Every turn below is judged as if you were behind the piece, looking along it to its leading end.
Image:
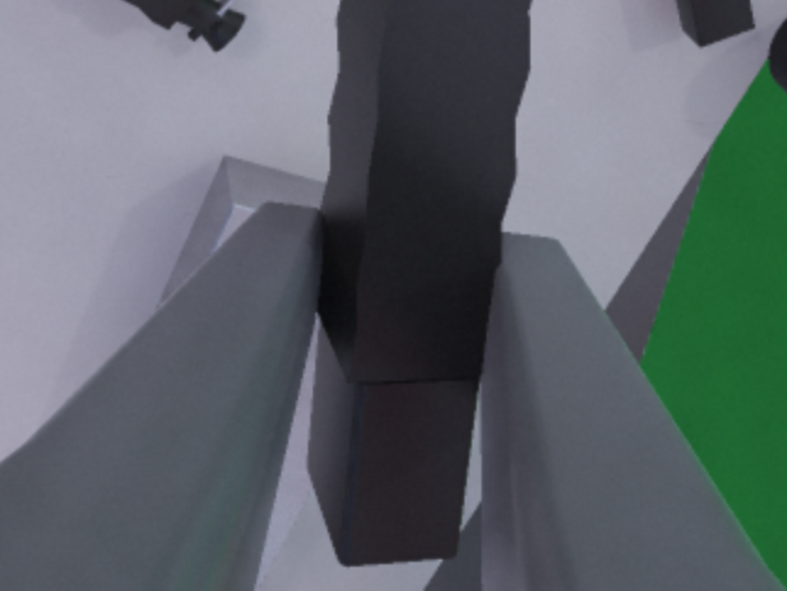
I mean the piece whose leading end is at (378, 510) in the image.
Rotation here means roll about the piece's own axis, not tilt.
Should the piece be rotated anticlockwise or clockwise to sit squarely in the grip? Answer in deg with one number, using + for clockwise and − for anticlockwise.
+19.7
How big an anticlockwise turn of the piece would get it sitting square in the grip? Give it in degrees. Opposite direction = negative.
-19.7
